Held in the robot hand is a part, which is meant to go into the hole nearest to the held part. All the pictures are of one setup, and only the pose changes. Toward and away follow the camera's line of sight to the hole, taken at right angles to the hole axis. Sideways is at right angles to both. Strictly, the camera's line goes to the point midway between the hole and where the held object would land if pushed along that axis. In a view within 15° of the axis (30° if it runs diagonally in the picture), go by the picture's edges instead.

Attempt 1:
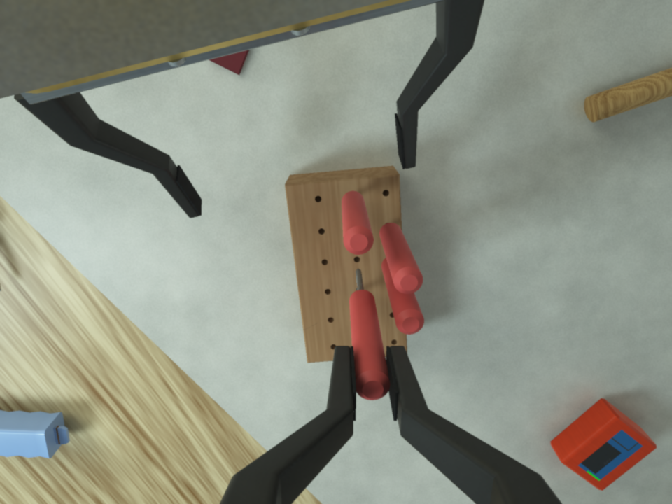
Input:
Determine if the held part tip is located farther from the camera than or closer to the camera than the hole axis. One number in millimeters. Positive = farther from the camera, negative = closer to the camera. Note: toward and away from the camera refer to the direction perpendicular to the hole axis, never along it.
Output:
0

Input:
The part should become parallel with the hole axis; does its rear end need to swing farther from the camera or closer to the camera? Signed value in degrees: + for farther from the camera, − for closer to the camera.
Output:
0

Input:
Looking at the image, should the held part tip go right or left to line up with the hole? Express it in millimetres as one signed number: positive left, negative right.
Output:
0
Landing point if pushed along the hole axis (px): (357, 259)
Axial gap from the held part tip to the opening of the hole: 12 mm

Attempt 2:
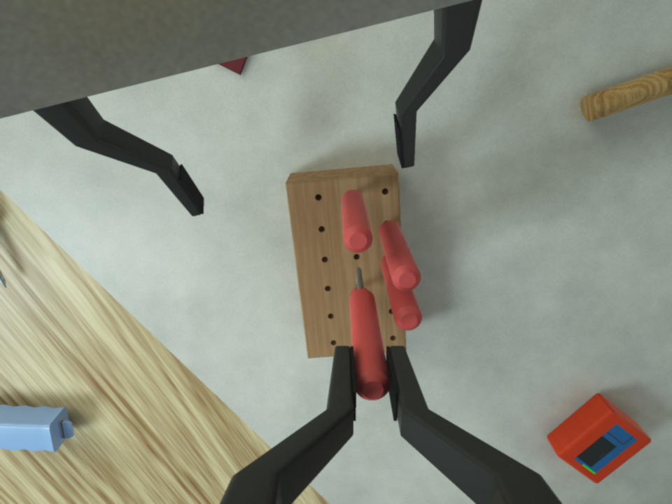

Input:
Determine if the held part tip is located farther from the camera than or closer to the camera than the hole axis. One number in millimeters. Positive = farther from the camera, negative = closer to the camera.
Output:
-1

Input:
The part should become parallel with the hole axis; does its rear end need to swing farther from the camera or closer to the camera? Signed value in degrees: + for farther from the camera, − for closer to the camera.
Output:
0

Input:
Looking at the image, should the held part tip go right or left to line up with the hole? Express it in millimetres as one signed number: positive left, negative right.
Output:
0
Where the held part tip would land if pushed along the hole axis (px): (356, 255)
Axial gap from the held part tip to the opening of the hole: 15 mm

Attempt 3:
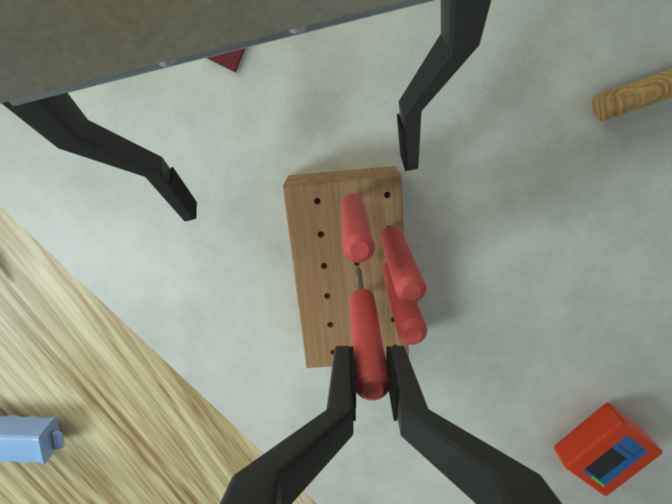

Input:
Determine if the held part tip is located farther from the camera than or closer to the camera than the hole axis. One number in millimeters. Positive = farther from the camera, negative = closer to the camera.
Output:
0

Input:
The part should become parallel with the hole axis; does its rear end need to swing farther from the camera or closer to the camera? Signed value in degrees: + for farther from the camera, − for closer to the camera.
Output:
0

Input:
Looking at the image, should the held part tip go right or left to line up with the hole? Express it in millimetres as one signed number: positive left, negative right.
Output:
0
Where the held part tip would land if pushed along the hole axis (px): (357, 262)
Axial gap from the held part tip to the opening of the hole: 5 mm

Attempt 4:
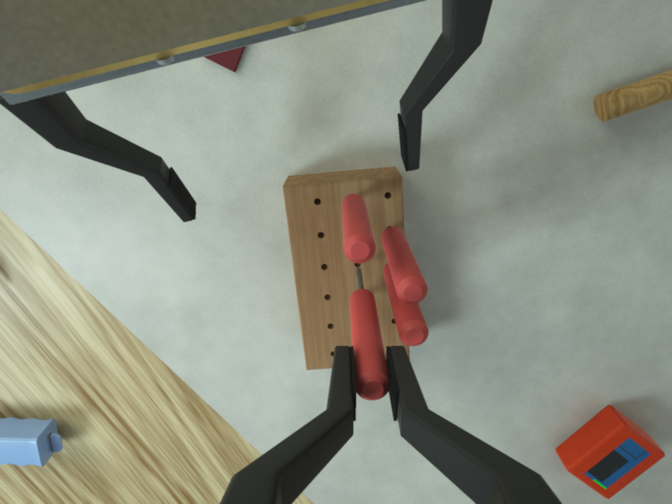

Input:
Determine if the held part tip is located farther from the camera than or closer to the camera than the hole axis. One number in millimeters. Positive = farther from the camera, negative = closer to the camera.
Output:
0

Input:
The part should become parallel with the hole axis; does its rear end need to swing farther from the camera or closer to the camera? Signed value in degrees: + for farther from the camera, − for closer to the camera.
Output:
0

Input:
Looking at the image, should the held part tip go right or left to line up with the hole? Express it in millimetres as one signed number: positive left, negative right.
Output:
0
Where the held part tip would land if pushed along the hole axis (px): (357, 264)
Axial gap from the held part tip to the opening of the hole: 4 mm

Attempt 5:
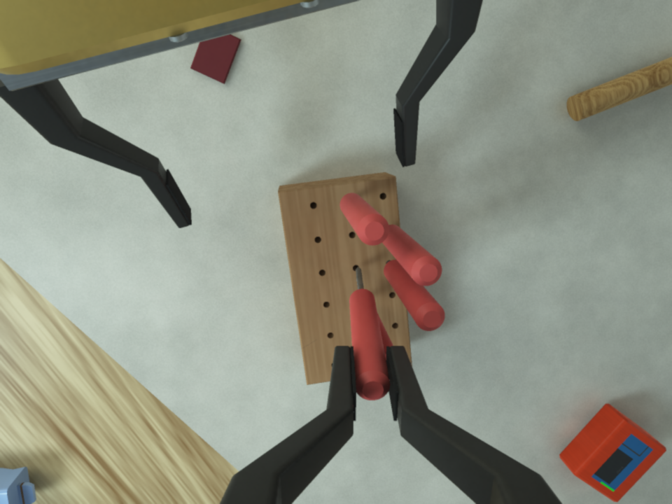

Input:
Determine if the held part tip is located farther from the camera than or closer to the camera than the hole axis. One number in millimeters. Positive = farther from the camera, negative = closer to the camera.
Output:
0

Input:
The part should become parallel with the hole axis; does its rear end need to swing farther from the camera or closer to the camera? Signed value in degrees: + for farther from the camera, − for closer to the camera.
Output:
-3

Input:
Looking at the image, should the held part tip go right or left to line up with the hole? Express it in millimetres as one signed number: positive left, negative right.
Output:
1
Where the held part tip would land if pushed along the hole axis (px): (357, 266)
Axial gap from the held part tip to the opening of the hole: 1 mm

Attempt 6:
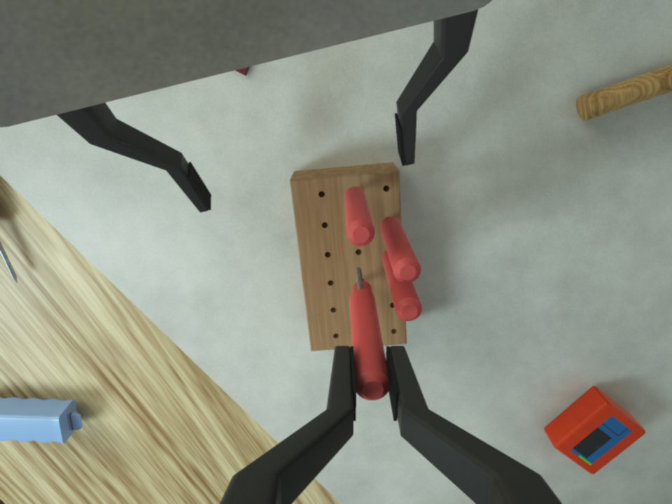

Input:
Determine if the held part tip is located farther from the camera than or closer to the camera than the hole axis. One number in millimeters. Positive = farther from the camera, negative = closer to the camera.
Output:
-1

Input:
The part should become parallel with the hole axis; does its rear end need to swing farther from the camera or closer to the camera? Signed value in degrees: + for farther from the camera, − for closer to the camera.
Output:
0

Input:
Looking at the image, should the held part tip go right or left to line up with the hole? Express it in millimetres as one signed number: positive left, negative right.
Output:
-1
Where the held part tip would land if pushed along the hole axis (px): (356, 250)
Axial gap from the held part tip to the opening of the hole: 23 mm

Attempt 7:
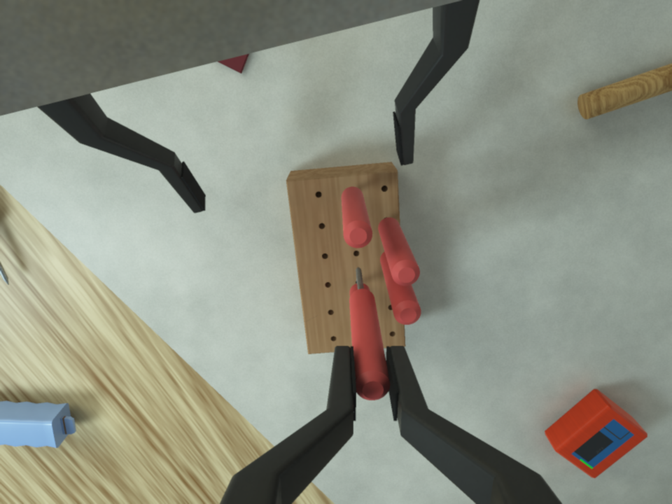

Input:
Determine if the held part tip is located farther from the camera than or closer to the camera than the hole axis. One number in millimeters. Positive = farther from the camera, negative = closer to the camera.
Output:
0

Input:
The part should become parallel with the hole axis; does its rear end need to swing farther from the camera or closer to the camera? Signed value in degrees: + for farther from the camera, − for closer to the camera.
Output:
0
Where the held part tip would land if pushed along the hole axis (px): (356, 253)
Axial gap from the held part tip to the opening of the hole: 18 mm

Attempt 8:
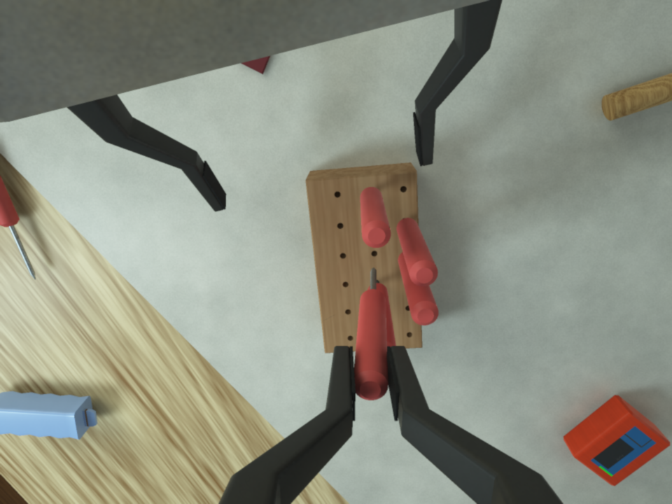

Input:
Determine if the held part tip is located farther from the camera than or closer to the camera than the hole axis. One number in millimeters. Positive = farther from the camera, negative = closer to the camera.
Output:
0

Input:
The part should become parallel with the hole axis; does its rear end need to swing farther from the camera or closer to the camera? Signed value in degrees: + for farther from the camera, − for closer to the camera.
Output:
0

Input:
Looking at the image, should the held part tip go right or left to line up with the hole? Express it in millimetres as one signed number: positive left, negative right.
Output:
-1
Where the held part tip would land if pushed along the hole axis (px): (372, 253)
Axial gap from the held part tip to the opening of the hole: 19 mm
